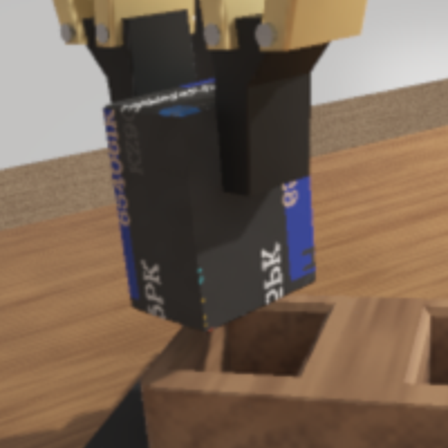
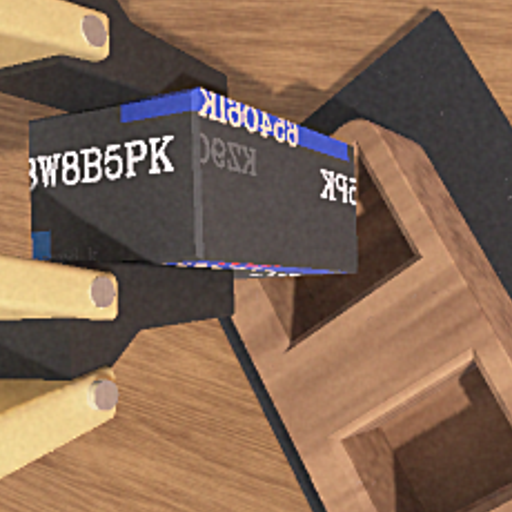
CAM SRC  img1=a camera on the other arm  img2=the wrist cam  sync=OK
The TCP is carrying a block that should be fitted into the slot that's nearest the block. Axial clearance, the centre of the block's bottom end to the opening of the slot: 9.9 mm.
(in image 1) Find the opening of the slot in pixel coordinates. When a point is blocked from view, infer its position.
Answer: (256, 334)
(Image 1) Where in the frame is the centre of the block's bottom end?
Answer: (225, 296)
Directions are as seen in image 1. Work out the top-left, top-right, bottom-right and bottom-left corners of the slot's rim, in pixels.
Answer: (225, 302), (327, 305), (294, 372), (177, 366)
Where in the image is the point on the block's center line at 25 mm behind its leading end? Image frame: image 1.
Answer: (215, 202)
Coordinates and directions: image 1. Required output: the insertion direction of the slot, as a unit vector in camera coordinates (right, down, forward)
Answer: [0.09, 0.92, 0.39]
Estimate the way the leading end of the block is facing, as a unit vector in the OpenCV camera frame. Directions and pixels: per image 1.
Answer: [0.10, 0.92, 0.38]
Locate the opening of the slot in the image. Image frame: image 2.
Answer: (319, 249)
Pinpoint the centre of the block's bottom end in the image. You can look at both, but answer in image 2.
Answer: (284, 217)
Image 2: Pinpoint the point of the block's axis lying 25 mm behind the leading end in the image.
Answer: (212, 204)
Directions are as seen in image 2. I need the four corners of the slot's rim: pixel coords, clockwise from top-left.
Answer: (236, 245), (353, 151), (411, 255), (286, 343)
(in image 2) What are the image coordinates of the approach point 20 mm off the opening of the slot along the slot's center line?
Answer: (270, 244)
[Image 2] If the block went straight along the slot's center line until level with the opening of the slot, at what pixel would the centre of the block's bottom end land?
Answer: (307, 220)
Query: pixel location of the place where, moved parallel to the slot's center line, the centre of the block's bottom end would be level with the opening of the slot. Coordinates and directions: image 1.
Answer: (228, 331)
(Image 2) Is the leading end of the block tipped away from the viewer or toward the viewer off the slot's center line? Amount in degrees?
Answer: 0.4° toward
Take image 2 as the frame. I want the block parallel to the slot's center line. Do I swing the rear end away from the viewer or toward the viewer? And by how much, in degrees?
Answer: 0.4° toward
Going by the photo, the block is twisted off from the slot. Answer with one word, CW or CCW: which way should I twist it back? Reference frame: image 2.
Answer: CCW
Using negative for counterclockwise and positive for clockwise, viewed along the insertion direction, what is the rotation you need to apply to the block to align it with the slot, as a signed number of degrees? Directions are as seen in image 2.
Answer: -29.3°
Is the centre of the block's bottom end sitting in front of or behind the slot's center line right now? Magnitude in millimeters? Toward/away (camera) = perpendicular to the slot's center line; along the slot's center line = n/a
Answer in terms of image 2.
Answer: 4.3 mm behind
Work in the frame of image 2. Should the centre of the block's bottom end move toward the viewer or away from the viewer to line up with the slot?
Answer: Toward
